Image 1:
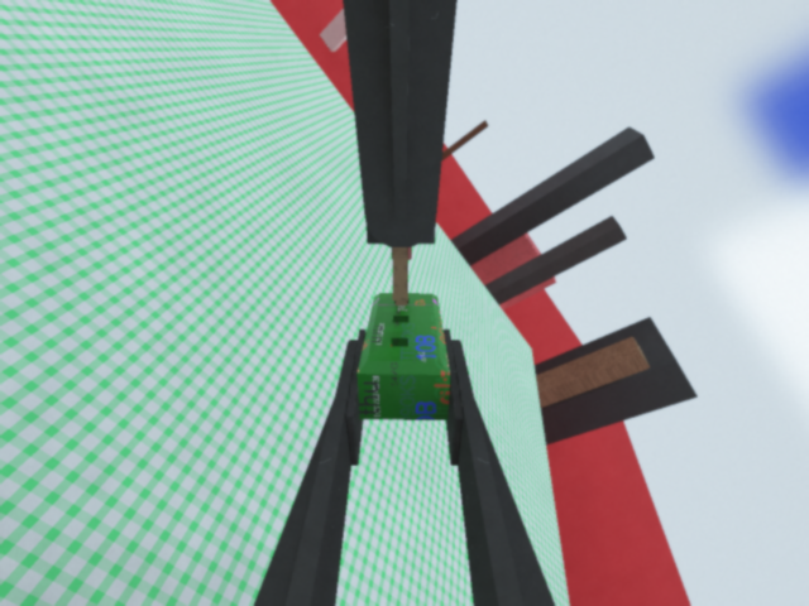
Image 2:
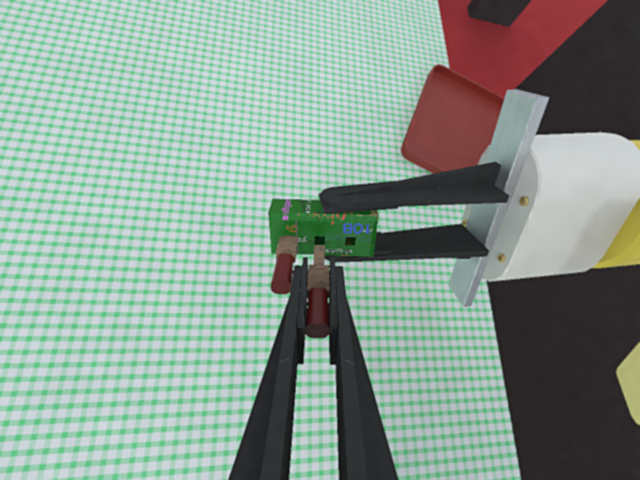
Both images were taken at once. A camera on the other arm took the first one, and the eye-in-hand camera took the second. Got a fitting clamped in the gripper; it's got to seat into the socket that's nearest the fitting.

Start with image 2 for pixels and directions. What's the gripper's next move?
It's lined up and straight, so slide it straight in.
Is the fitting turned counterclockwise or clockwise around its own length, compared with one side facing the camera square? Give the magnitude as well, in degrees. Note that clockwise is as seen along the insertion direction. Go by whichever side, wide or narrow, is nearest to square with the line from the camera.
Hard to tell from this view: somewhere between 13 deg clockwise and 16 deg counterclockwise. A closer look or another angle would help.
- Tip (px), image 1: (400, 297)
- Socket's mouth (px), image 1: (400, 319)
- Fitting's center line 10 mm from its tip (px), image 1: (400, 267)
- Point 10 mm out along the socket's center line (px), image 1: (400, 290)
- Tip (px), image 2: (319, 249)
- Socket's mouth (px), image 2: (319, 240)
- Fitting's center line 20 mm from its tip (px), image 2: (318, 277)
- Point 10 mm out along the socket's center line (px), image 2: (319, 252)
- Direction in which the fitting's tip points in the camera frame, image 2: [0.01, -0.55, 0.83]
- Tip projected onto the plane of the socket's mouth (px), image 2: (319, 240)
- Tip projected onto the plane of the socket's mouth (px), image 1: (400, 319)
